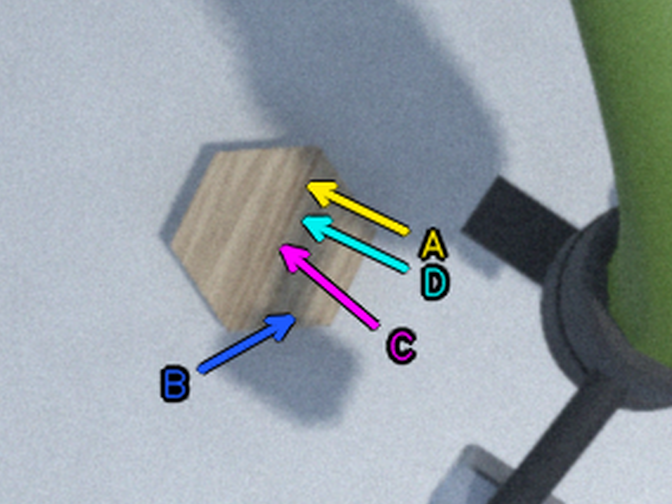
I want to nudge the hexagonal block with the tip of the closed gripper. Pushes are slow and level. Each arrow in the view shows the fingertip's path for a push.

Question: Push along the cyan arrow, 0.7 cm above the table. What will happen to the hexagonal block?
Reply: It slides, and turns counterclockwise by about 15° (seen from above).
